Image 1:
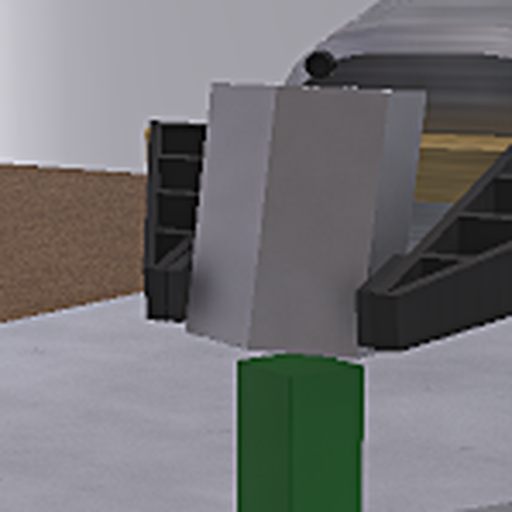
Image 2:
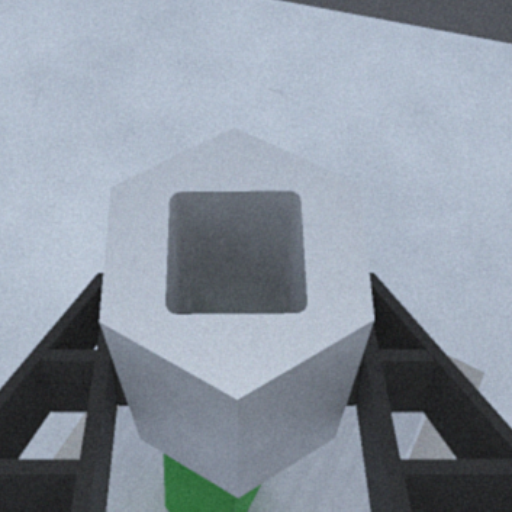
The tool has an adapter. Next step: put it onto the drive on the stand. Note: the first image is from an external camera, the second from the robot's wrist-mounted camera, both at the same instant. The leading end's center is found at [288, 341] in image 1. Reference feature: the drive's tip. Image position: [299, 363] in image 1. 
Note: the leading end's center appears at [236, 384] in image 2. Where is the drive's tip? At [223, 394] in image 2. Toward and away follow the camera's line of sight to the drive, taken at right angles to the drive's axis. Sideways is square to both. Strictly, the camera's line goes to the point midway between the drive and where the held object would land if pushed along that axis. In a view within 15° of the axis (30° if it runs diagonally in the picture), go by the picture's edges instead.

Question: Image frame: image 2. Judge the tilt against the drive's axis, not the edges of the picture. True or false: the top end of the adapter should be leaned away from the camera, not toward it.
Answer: True
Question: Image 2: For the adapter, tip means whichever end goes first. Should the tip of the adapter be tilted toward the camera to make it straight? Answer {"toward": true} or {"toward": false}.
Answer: {"toward": true}
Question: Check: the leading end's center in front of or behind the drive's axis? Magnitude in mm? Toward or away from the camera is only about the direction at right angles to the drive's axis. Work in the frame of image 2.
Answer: Behind, 0.2 mm
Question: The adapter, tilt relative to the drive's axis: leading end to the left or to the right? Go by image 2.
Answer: Right
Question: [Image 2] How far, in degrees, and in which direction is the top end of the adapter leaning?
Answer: 2° to the left
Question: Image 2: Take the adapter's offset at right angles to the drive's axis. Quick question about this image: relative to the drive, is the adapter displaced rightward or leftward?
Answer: It's displaced rightward.
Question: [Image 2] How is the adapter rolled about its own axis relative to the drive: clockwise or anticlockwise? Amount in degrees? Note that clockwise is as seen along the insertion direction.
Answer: Anticlockwise, 29°
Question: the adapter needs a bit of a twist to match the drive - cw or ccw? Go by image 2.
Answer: cw
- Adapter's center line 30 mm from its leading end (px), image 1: [310, 145]
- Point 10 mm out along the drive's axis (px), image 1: [300, 298]
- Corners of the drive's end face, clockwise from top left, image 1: [234, 360], [306, 350], [367, 366], [292, 377]
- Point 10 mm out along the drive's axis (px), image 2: [226, 360]
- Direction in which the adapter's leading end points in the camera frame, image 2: [0.02, 0.56, 0.83]
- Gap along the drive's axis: 3.2 mm
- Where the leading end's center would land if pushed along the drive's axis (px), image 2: [235, 394]
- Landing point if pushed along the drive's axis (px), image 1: [287, 362]
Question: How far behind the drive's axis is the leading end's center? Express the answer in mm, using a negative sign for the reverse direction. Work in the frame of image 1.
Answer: 0.6
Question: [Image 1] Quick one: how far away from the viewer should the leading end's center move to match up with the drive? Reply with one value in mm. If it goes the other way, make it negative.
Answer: -0.6
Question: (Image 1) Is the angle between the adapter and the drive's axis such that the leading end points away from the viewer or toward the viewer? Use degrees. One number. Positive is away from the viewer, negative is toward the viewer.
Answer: -5
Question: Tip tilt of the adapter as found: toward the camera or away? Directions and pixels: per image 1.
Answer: As found, the tip is tilted 5° toward the camera.
